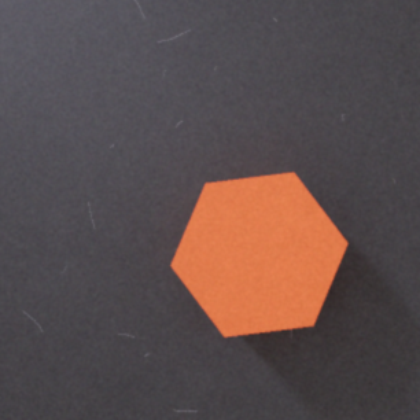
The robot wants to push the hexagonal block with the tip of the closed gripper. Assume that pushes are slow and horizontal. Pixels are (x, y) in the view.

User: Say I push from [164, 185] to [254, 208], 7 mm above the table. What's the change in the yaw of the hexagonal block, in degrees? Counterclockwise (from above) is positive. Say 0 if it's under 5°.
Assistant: -27
